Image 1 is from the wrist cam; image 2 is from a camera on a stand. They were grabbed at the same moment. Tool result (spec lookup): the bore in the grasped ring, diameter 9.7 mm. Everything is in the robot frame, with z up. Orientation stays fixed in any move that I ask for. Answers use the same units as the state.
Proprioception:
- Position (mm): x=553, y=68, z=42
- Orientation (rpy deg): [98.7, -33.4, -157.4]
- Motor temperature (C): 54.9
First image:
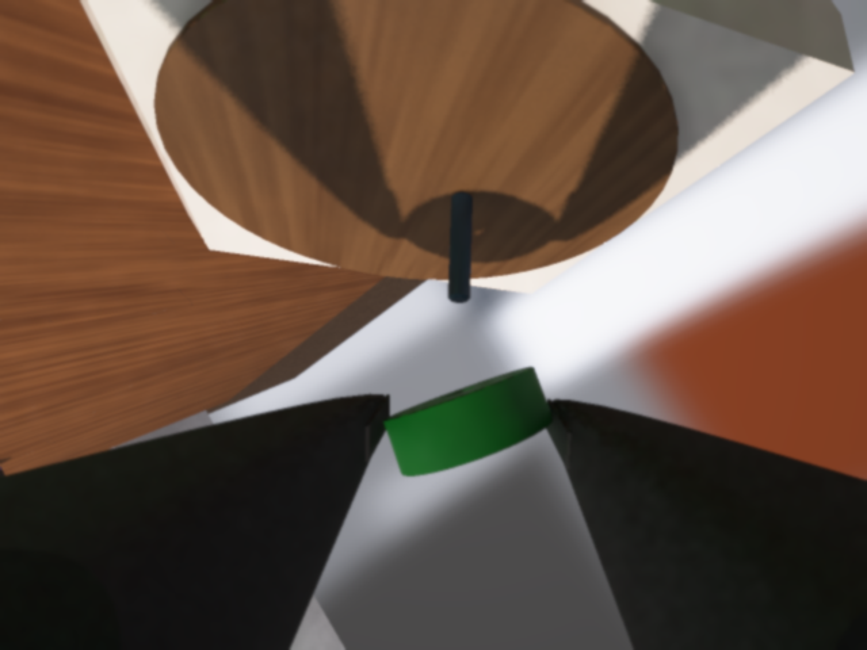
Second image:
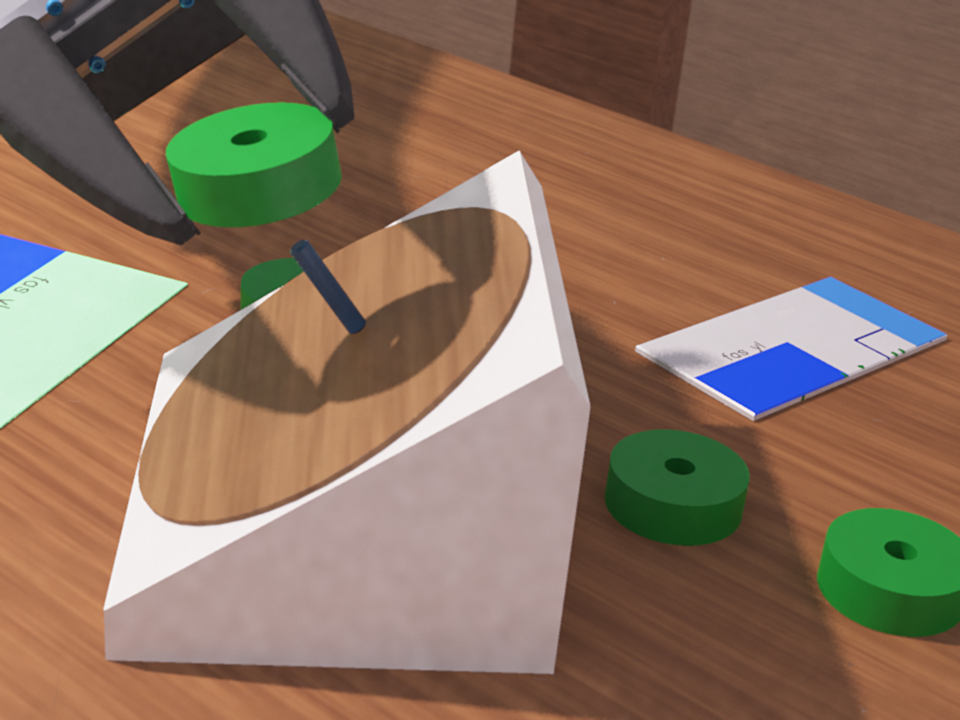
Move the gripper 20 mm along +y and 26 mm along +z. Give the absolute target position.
x=553, y=88, z=68
